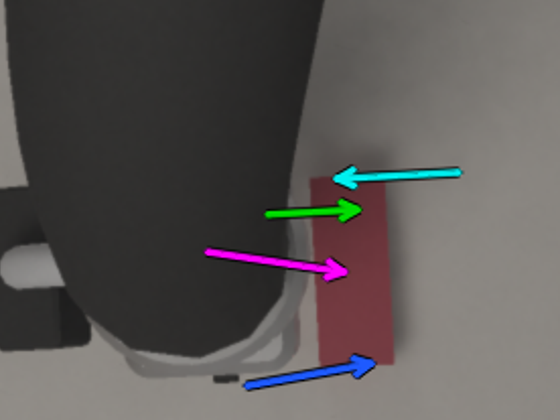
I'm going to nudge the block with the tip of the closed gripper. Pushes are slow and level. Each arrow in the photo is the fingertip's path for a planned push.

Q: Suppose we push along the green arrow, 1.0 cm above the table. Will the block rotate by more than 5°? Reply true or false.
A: true

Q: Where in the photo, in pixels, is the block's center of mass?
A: (352, 271)

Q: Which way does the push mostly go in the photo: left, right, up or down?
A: right
